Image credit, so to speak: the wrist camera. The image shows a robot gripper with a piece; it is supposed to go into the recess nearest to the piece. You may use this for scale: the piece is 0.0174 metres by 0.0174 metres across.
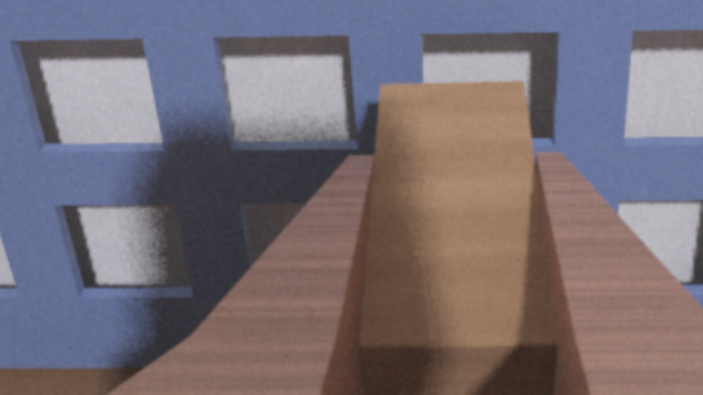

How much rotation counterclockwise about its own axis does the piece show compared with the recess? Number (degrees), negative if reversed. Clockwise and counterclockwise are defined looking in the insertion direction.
0
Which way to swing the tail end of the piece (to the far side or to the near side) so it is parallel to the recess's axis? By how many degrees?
Near side, 12°
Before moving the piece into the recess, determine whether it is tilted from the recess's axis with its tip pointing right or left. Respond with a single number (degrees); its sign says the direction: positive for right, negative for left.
0
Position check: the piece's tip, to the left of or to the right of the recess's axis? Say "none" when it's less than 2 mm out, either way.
Left
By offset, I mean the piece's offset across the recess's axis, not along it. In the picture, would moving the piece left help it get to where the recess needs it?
No
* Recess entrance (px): [489, 92]
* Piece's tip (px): [453, 131]
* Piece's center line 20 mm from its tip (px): [457, 269]
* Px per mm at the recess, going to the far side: 6.2
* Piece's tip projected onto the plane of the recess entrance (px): [453, 92]
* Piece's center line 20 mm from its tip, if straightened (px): [454, 242]
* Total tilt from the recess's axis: 12°
